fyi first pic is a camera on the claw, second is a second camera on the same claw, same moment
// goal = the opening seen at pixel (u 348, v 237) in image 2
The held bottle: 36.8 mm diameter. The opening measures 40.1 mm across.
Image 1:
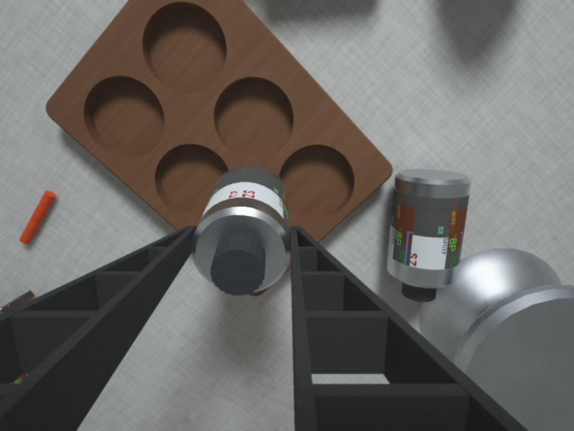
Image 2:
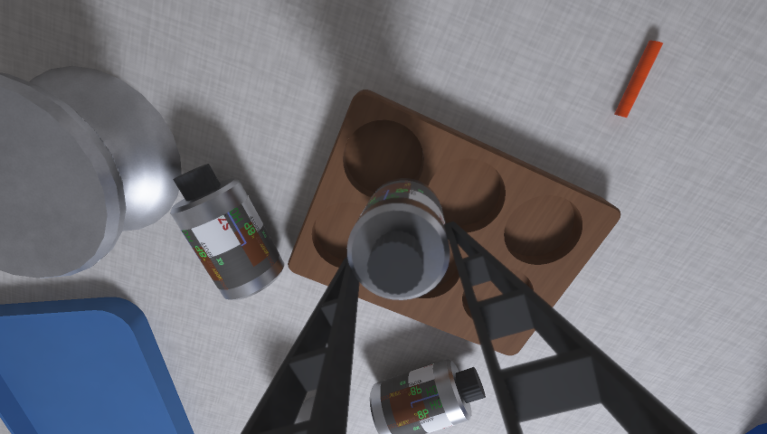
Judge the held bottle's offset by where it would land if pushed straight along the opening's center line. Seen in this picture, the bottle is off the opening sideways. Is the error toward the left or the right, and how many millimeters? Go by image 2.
Toward the right, 27.1 mm
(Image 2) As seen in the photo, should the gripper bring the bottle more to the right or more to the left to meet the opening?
It should bring it more to the left.
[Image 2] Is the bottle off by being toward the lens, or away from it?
Toward the lens, 20.7 mm.
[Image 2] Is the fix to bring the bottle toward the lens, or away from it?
Away from the lens, 20.7 mm.
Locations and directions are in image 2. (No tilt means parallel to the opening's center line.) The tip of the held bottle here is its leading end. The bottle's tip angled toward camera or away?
away
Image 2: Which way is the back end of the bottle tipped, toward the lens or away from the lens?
Toward the lens
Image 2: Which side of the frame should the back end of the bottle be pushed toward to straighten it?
Right
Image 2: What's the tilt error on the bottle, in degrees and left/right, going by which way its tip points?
5° right
